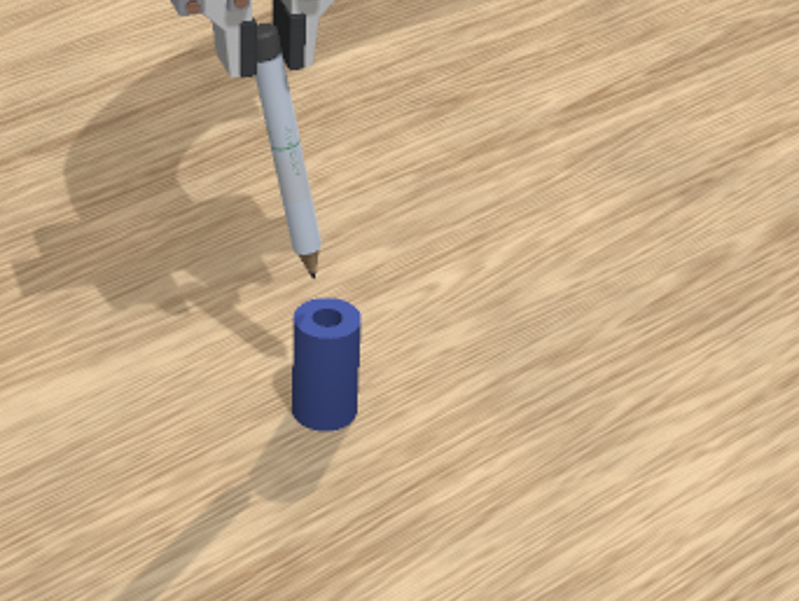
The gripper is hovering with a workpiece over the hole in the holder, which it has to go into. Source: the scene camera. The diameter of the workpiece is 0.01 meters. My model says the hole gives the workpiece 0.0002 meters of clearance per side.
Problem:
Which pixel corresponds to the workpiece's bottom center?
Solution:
(313, 278)
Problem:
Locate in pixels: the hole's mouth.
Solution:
(327, 317)
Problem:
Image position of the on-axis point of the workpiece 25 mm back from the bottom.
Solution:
(301, 217)
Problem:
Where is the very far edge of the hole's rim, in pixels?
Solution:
(327, 308)
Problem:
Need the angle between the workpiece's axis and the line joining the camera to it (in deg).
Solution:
57
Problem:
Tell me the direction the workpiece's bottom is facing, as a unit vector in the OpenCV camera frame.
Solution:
[0.18, 0.84, 0.51]
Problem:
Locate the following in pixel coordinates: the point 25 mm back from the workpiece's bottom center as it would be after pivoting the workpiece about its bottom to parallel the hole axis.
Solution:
(315, 217)
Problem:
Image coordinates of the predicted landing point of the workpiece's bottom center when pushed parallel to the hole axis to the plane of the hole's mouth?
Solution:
(313, 300)
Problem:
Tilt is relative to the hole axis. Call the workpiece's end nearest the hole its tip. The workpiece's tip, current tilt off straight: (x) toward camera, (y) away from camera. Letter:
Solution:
x
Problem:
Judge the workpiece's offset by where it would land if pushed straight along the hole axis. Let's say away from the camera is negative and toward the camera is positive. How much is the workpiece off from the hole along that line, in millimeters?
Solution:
-9.9 mm
